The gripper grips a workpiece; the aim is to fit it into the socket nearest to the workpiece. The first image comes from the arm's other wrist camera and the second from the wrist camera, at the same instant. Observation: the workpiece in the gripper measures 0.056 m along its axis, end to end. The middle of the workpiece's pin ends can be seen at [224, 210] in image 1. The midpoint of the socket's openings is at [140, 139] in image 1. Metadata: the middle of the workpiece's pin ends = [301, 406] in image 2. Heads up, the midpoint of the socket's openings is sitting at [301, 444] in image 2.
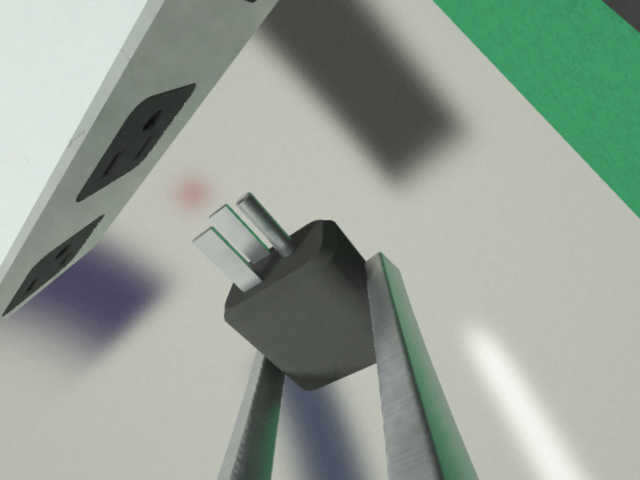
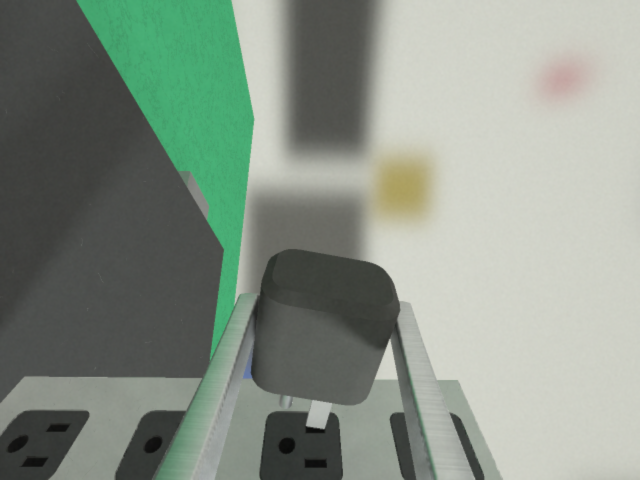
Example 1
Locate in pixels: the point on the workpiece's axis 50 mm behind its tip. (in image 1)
[339, 332]
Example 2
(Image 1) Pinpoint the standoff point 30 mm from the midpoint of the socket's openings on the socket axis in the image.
[243, 226]
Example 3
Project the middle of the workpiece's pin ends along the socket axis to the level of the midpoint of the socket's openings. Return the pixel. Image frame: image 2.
[301, 445]
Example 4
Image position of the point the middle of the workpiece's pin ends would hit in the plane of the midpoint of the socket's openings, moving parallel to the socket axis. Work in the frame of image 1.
[140, 139]
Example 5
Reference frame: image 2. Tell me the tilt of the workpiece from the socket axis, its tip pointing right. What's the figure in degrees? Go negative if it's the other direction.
-9
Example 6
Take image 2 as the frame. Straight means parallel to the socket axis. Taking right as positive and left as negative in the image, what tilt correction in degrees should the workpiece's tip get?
9°
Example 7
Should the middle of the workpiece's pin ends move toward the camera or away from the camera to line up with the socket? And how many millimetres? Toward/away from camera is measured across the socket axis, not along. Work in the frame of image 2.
Away, 0.2 mm
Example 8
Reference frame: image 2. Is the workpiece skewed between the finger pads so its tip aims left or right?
Left
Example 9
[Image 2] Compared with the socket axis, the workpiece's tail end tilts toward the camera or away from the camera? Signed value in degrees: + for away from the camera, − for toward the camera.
1
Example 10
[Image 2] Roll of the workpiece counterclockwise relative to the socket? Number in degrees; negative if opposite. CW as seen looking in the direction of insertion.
-4
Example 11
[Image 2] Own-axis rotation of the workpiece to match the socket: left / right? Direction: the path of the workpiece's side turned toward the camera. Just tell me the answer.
Right
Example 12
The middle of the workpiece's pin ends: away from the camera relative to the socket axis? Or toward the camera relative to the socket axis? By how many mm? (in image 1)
Toward, 0.2 mm
